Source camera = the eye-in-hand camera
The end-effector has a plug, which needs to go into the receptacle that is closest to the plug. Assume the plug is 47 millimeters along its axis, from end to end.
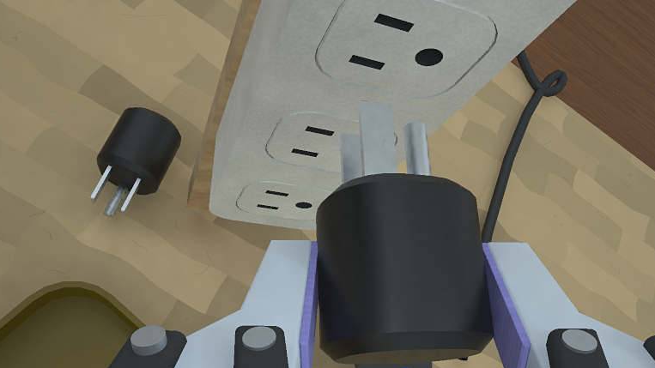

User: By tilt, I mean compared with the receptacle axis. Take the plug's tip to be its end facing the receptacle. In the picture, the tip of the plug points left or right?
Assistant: left
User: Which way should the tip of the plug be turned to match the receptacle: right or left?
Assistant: Right
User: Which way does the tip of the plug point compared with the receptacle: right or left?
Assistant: Left
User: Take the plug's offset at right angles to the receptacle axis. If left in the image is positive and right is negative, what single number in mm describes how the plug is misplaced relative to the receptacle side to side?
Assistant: +3 mm
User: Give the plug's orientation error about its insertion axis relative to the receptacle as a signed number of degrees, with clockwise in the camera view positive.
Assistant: -5°
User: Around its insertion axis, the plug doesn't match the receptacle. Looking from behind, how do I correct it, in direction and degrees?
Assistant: Clockwise by 5°
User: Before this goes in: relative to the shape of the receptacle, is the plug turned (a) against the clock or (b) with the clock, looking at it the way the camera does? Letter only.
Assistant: a
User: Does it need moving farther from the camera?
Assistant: No.
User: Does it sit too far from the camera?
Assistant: Yes.
